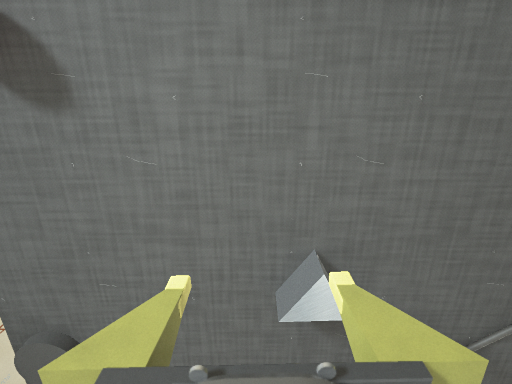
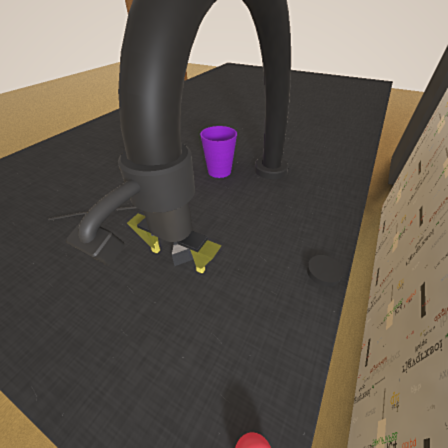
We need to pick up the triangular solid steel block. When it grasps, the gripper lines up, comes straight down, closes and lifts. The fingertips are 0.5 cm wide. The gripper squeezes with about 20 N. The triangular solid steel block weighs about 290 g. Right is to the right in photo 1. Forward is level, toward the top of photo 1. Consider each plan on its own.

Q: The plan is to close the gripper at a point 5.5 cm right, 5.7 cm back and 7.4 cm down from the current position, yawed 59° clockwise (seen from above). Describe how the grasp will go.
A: It's held firmly, and lifts cleanly.

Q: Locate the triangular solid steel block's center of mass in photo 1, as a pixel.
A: (312, 291)

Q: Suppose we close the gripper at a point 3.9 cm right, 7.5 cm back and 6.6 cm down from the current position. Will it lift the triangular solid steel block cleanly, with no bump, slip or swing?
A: Yes.
